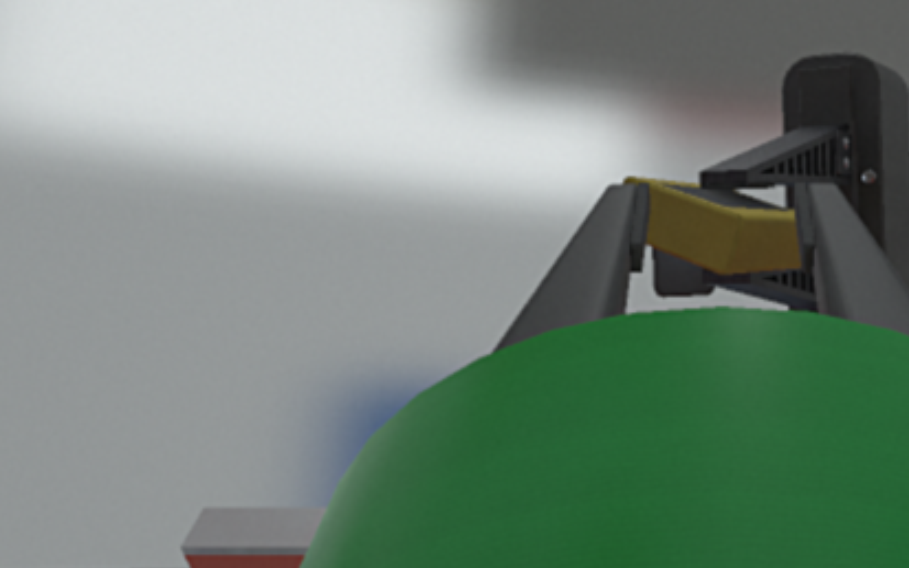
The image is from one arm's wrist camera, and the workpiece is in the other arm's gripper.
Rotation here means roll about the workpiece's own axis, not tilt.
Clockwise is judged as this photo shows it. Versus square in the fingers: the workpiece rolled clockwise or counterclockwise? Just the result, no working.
Clockwise

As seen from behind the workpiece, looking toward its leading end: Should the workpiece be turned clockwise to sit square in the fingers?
Yes

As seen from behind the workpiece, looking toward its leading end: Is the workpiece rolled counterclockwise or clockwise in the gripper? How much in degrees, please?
Counterclockwise, 19°

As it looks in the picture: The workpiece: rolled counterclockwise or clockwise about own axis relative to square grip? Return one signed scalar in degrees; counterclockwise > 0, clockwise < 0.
-19
